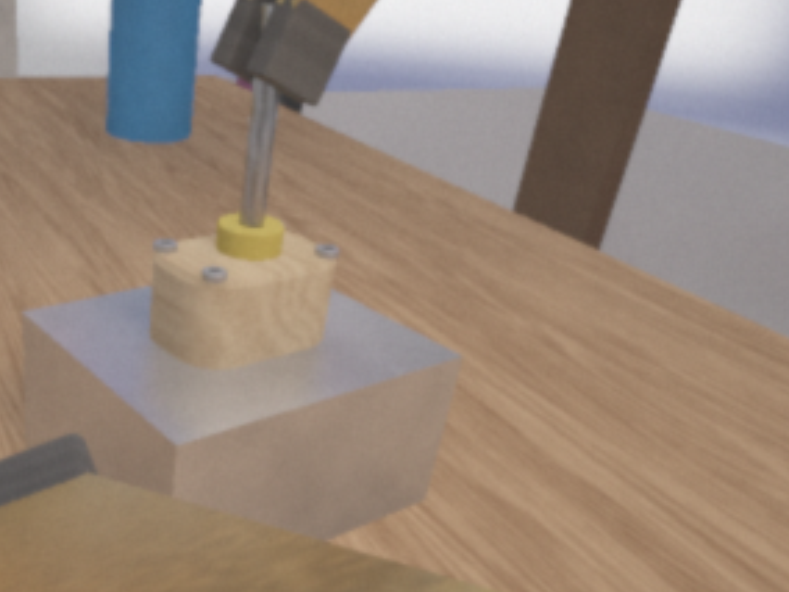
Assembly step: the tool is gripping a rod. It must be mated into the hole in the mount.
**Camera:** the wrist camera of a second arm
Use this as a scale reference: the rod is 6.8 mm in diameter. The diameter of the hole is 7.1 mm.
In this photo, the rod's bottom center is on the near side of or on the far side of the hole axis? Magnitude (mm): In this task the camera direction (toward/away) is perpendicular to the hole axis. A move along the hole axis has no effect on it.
Can't tell exactly from this view: somewhere between 4.0 mm to the near side and 6.0 mm to the far side. A closer look or another angle would help.

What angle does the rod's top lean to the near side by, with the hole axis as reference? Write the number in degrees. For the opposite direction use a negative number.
0

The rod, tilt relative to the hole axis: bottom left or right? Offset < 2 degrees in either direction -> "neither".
neither

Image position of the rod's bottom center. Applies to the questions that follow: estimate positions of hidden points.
(251, 221)

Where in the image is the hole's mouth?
(251, 223)

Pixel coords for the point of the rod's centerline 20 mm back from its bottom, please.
(260, 145)

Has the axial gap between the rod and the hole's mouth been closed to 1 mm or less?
yes

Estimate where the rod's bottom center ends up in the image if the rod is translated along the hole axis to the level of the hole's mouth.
(251, 223)

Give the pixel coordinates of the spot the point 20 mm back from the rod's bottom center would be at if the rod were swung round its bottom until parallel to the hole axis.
(260, 145)
